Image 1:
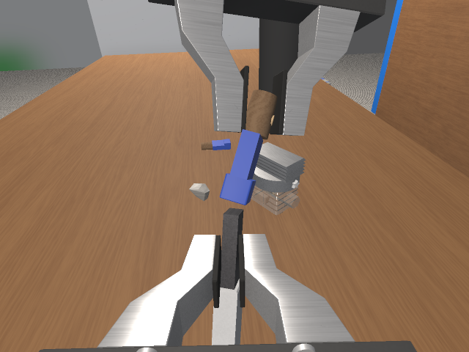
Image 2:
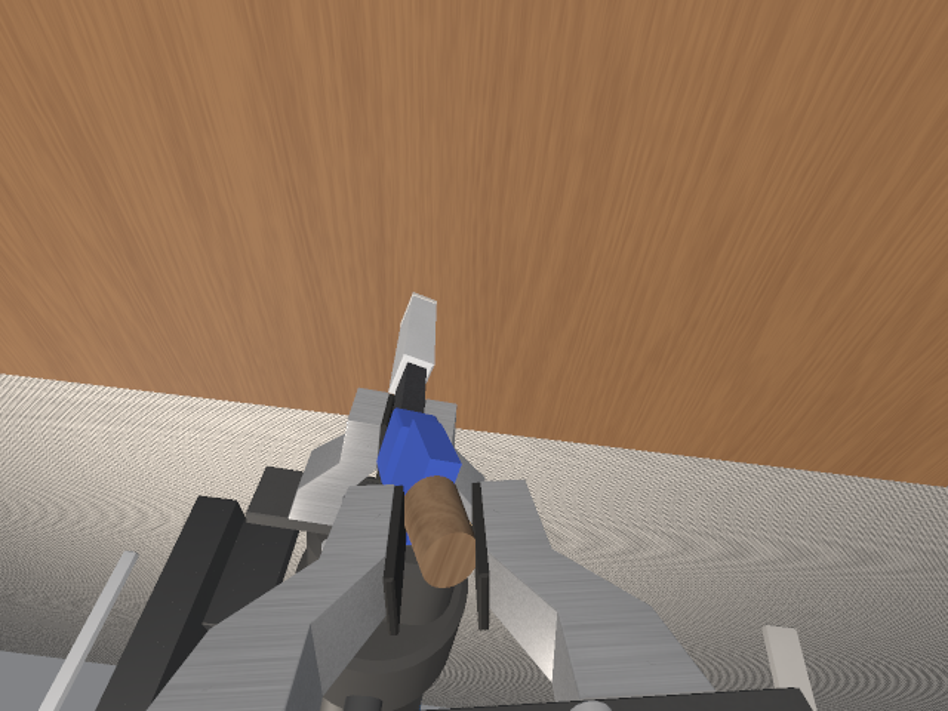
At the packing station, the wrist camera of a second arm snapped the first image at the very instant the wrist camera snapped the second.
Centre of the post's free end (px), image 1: x=233, y=211
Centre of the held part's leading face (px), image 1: x=235, y=199
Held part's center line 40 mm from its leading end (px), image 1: x=262, y=104
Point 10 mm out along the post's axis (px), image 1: x=235, y=187
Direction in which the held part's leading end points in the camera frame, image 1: [-0.27, 0.96, 0.04]
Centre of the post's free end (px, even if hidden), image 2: x=404, y=434
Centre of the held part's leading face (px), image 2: x=406, y=438
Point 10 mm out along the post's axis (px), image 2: x=402, y=457
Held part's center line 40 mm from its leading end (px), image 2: x=445, y=546
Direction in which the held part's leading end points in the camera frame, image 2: [-0.30, -0.35, 0.89]
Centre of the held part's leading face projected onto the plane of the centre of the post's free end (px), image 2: x=407, y=429
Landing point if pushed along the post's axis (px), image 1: x=234, y=210
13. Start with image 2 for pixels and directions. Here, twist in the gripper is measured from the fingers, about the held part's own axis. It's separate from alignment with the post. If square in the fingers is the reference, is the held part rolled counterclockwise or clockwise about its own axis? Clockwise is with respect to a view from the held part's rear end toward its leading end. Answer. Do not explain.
Clockwise
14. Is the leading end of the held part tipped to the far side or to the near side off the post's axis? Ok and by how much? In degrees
Far side, 5 degrees
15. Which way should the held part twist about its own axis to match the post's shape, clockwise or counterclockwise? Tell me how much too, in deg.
Clockwise, 2 degrees
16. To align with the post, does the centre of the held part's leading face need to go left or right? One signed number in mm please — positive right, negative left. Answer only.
-0.5
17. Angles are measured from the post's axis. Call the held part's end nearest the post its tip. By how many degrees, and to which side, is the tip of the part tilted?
13° to the left
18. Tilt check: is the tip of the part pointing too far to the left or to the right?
left
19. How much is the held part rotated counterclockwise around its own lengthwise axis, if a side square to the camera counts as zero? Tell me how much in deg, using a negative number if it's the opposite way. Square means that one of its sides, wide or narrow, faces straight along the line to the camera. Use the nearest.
-35
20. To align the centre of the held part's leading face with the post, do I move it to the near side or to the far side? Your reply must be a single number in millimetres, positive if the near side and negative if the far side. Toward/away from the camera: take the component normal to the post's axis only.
-1.5
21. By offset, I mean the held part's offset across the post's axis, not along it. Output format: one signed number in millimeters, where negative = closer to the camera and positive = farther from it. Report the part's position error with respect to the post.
-1.5
